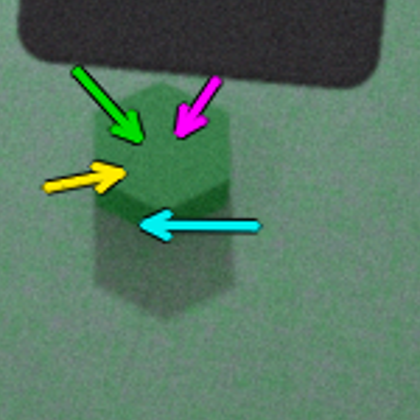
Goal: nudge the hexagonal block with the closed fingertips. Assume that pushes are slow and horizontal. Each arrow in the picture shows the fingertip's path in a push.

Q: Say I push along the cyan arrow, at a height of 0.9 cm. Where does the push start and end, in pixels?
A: From [256, 226] to [145, 224]

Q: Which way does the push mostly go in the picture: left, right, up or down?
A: left

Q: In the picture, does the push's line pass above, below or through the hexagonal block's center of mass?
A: Below it

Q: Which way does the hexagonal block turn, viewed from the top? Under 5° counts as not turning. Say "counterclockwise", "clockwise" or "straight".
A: clockwise
